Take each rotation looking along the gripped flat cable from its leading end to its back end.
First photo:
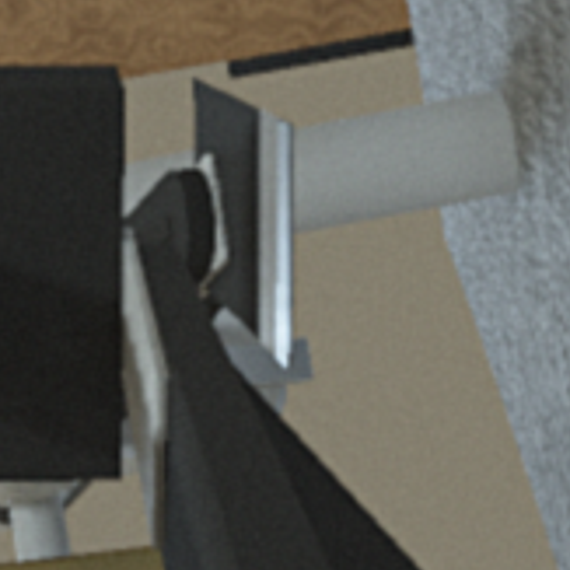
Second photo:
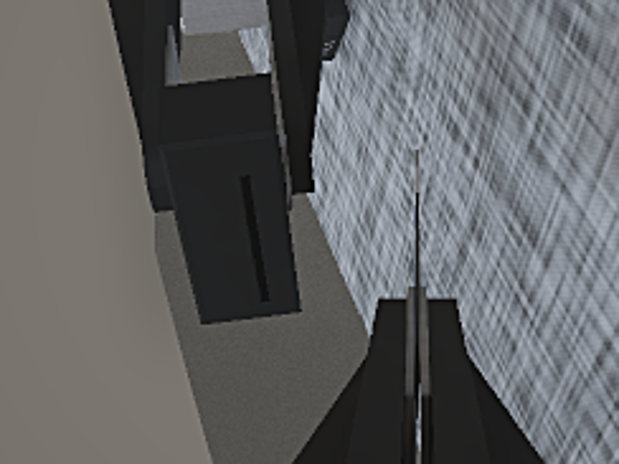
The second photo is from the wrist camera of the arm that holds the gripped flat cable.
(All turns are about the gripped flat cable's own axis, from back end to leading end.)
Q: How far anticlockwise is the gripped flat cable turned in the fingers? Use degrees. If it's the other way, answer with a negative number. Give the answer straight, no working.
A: 1
